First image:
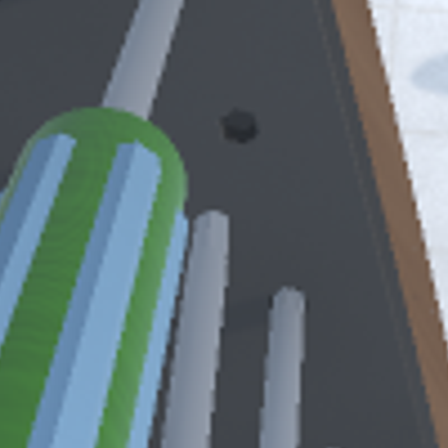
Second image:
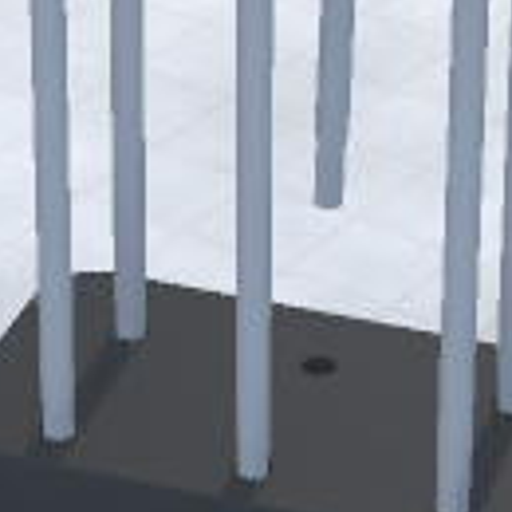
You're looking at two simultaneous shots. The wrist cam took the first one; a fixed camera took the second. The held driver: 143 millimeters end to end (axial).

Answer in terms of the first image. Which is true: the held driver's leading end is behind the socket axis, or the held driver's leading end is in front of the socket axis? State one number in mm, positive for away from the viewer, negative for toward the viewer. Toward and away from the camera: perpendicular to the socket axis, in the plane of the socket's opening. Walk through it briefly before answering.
The first image: tip at (212, 224), socket at (238, 127)
The second image: tip at (328, 202), socket at (318, 365)
Let g be the gap along the axis, d the offset away from the first image's camera, and s the offset to the right in the first image
s ≈ -1.1 mm
In the first image it looks 11.8 mm out along the axis: 0.37 g + 0.93 d + 0.01 s = 11.8
In the second image it looks 21.1 mm out along the axis: 0.85 g - 0.35 d + 0.4 s = 21.1
Solving: g = 26.3 mm, d = 2.2 mm
Answer: +2.2
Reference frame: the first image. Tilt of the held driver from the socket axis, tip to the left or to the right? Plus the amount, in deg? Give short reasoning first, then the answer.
Tip at (212, 224)
30 mm back along its center line: (196, 352)
If it were straight, that would be at (192, 346)
The difference has a component of 4.7 px to the right
At about 9.86 px/mm, that's 4.7 / 9.86 = 0.5 mm
Its rear end leans asin(0.5 / 30) = 1° that way, so its tip points to the left
Answer: 1° left
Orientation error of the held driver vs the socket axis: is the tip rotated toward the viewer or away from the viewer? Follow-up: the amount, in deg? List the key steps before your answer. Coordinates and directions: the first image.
If it were straight, the held driver would be seen about 25° from end-on
It's seen about 26° from end-on
Its rear end leans 26 - 25 = 1° away from the viewer, so its tip points toward the viewer
Answer: 1° toward
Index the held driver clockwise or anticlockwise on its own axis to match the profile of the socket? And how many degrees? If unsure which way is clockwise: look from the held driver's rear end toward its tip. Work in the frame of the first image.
Can't tell exactly from this view: somewhere between 10° clockwise and 25° anticlockwise. I'd look again from closer, or from another side.
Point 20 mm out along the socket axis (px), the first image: (229, 187)
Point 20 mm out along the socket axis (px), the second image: (320, 235)
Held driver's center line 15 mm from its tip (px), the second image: (333, 100)
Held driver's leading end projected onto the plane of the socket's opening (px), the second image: (325, 375)
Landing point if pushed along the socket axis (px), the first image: (227, 142)
